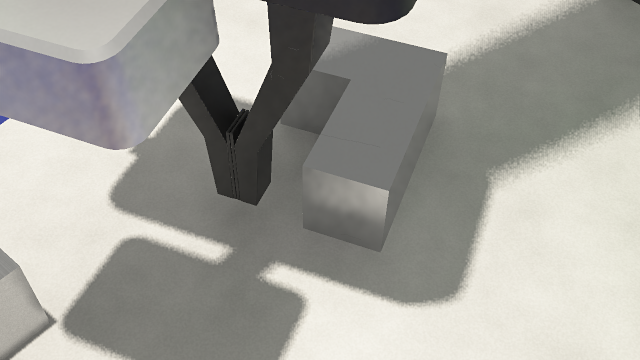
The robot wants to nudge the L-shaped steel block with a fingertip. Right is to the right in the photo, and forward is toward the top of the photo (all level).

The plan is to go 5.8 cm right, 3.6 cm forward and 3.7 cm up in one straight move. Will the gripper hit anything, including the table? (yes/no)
yes
